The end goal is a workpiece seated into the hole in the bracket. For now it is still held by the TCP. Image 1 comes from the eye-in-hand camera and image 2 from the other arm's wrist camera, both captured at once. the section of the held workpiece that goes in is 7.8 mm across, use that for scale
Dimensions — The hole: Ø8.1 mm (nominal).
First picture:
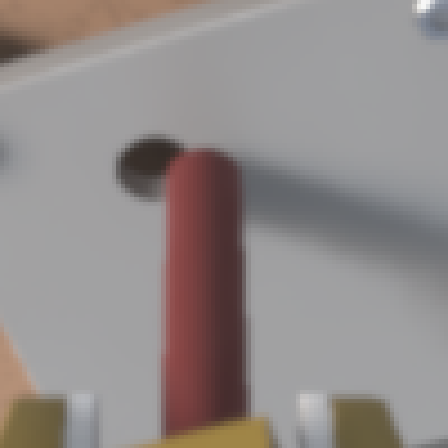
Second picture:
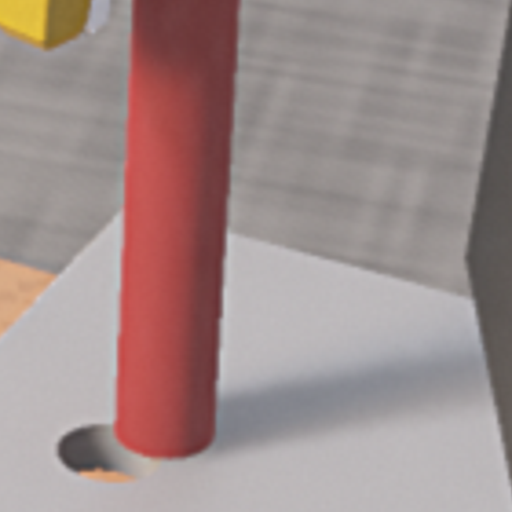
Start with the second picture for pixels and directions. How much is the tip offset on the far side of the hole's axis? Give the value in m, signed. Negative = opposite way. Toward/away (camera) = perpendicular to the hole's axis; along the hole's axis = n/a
0.0032

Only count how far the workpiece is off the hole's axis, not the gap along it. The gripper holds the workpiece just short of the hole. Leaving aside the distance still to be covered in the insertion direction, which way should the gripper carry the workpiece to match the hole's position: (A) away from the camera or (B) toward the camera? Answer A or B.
B

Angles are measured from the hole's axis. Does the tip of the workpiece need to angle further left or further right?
Further left

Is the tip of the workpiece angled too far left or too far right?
Too far right

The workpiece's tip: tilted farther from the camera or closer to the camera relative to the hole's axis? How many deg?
1 degree farther
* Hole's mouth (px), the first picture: [155, 169]
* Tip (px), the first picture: [204, 179]
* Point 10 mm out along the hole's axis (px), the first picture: [156, 229]
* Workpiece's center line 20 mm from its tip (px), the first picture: [205, 301]
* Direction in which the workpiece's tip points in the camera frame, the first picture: [0.00, -0.70, 0.71]
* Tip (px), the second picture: [164, 432]
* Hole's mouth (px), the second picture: [109, 452]
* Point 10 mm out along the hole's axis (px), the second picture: [119, 339]
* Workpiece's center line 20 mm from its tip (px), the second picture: [176, 202]
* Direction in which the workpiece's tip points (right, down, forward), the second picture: [-0.03, 0.89, 0.46]
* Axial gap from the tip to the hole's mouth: 0.0003 m
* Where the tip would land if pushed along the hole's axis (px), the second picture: [164, 435]
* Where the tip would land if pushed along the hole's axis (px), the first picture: [204, 177]

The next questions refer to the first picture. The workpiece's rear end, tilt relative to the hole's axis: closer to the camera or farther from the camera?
Closer

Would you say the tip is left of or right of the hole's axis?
Right

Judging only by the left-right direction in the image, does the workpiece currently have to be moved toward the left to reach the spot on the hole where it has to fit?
Yes
